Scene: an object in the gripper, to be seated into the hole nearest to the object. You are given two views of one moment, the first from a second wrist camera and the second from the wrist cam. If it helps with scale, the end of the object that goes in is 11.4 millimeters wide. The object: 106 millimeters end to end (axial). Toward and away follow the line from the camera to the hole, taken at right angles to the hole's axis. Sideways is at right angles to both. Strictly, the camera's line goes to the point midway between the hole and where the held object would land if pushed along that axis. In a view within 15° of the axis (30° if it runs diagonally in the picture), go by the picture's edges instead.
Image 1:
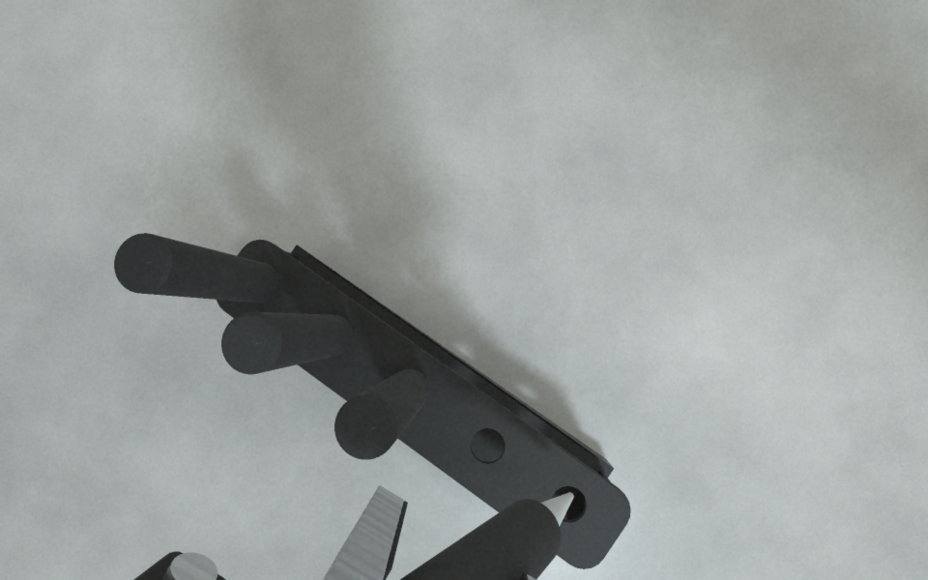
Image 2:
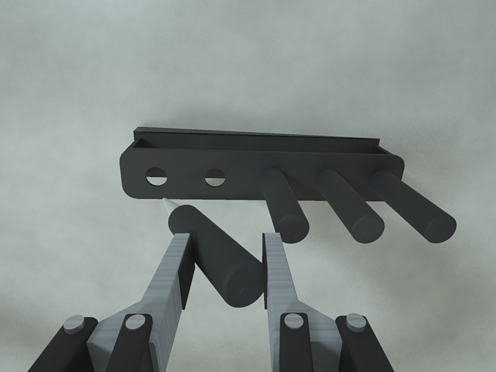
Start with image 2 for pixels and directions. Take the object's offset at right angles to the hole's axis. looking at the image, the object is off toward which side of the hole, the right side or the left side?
the right side

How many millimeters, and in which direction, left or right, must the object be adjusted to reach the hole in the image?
10 mm, left

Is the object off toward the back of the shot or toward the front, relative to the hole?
Toward the back

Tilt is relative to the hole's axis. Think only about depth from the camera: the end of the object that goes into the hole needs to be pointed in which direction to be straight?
Toward the camera

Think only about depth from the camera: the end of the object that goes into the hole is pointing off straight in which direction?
Away from the camera

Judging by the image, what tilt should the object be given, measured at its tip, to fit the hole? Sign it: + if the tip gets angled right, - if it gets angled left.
17°
